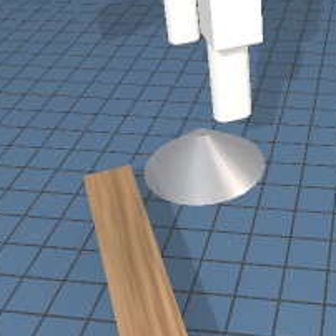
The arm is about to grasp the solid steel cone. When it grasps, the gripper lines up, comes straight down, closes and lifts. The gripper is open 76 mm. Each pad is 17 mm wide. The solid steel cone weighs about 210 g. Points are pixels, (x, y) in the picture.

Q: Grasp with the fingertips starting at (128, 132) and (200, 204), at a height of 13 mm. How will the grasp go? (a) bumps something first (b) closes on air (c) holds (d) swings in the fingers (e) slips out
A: b
